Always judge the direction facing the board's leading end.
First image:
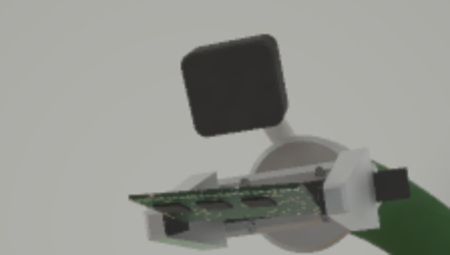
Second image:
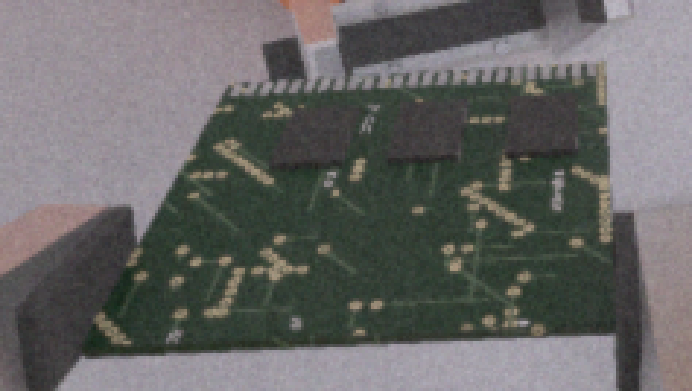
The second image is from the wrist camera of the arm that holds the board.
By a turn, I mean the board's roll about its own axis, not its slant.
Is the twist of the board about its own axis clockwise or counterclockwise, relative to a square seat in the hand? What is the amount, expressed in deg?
4° clockwise
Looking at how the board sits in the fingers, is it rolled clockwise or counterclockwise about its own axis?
clockwise
